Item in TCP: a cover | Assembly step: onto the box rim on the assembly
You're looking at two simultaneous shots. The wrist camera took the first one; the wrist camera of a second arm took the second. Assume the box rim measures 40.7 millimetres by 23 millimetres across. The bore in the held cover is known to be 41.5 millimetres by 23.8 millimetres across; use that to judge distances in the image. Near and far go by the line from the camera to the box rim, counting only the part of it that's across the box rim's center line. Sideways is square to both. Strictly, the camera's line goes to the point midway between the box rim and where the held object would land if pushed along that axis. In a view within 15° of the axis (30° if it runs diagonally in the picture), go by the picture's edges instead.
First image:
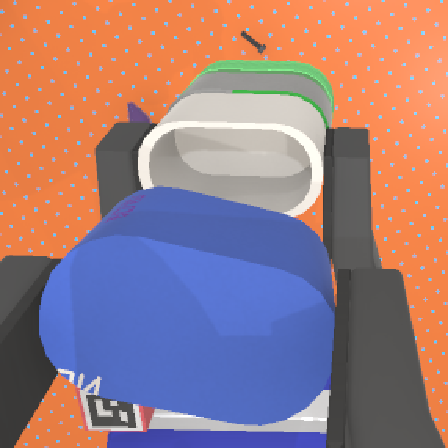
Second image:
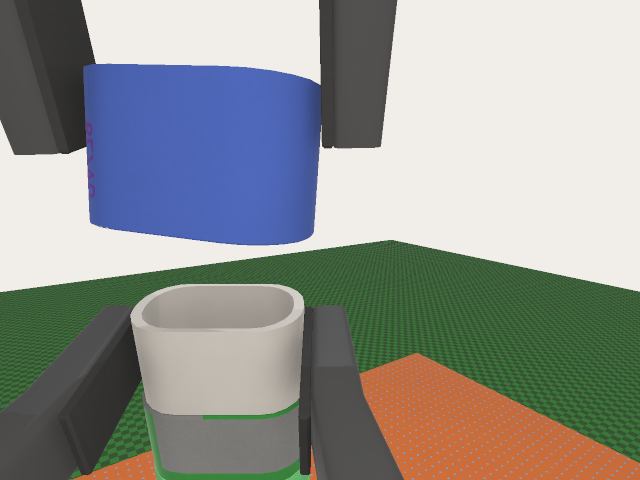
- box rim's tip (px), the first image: (230, 172)
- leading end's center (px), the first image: (216, 264)
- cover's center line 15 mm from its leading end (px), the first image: (204, 298)
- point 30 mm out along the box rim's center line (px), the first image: (200, 237)
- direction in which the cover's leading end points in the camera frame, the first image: [-0.08, -0.20, 0.98]
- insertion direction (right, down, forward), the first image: [0.00, -0.36, 0.93]
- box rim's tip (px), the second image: (220, 305)
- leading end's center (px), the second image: (204, 225)
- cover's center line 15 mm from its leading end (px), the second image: (205, 149)
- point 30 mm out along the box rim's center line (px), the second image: (208, 183)
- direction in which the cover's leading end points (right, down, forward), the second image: [-0.07, 0.98, 0.20]
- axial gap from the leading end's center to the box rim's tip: 23.4 mm
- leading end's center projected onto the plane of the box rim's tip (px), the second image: (215, 326)
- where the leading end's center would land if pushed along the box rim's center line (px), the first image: (237, 210)

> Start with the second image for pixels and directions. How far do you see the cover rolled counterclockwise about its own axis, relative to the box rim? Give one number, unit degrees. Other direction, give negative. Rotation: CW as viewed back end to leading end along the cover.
-14

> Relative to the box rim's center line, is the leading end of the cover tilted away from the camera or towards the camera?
towards

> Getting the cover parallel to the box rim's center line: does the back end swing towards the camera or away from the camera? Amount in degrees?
8° towards

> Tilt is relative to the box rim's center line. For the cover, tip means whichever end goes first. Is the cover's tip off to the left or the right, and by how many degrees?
The left, 6°

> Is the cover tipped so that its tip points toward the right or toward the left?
Its tip points toward the left.

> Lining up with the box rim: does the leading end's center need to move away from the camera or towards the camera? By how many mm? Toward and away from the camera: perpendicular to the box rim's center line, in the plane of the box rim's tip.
9.3 mm away

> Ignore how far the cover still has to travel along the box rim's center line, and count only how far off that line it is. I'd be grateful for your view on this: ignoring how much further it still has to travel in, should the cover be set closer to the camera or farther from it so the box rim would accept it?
farther

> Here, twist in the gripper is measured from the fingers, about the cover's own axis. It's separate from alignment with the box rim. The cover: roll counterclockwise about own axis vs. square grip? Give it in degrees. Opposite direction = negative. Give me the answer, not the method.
-14

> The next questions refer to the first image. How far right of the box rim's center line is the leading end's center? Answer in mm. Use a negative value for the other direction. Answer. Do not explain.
4.7

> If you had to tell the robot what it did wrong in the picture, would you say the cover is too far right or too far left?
I'd say it's too far right.
